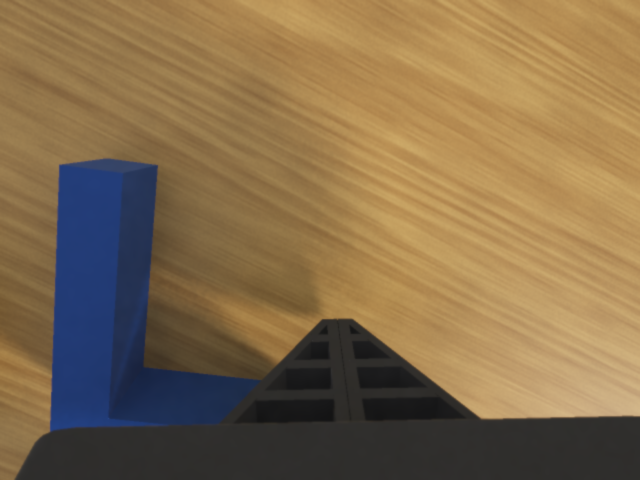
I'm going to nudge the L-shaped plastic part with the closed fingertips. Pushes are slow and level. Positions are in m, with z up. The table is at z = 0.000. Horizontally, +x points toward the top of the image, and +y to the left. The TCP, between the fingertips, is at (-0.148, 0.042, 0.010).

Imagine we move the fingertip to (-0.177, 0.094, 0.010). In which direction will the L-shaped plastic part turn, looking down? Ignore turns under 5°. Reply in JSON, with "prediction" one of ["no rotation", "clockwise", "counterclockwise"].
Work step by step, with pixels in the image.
The push goes from (336, 333) to (178, 421).
In the image, it goes mostly left.
The center of mass is at (149, 353). Projected to the push's height, it's at (154, 345).
The push's line passes below the center of mass.
Pushing left, below the center of mass, turns it clockwise.
Answer: {"prediction": "clockwise"}
